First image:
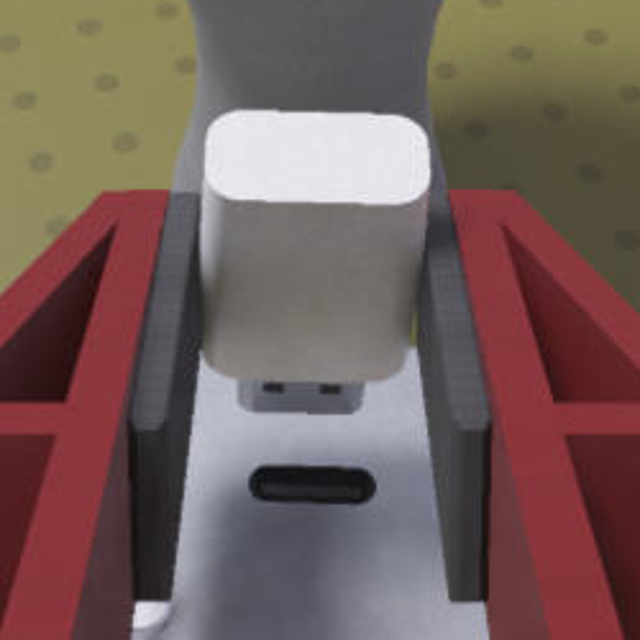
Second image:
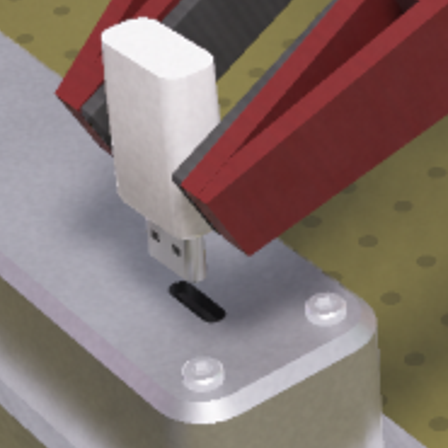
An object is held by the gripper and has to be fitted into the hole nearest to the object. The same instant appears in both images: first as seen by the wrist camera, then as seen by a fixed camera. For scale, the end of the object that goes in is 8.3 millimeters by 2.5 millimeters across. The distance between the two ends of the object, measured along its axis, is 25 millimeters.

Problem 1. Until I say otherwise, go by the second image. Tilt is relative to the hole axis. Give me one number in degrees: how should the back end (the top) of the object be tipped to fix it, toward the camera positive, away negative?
+3°
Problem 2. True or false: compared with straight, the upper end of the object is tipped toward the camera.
False
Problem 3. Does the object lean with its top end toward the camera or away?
away
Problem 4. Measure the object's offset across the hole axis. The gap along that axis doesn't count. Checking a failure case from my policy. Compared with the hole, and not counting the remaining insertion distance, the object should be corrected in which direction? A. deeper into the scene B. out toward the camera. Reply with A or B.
A
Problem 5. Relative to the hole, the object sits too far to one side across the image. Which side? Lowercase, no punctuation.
left
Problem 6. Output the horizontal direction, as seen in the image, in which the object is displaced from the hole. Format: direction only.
left
